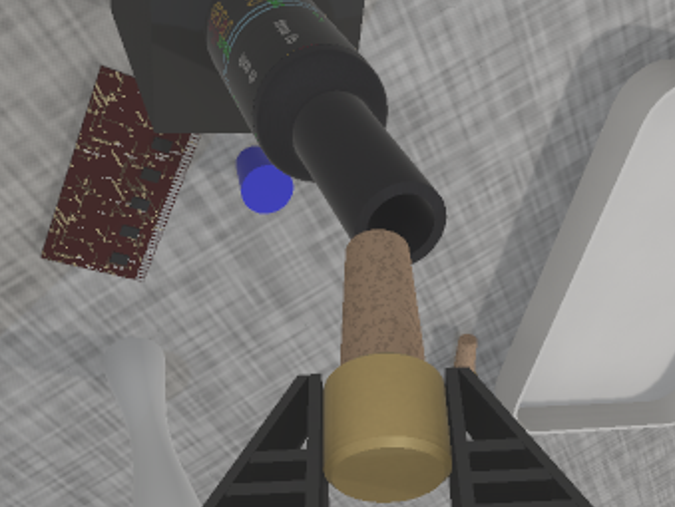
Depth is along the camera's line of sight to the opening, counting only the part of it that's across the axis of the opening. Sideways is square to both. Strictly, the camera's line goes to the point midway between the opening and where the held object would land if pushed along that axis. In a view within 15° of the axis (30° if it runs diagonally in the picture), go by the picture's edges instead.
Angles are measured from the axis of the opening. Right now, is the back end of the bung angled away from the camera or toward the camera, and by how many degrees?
Away from the camera, 3 degrees

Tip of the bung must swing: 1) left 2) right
1

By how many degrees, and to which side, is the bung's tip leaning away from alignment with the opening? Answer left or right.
21 degrees, right

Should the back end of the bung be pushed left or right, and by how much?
Right, 21°

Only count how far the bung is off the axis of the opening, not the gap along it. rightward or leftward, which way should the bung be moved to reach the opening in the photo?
rightward

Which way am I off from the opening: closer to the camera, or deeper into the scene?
Closer to the camera.

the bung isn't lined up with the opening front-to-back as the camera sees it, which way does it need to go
back, away from the camera
